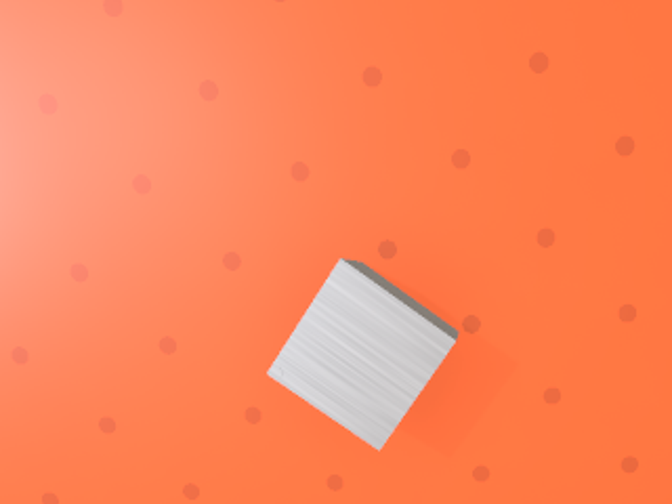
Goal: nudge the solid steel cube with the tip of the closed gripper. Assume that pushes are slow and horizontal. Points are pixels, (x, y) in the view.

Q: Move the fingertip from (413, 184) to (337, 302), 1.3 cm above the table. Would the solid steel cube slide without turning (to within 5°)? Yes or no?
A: No
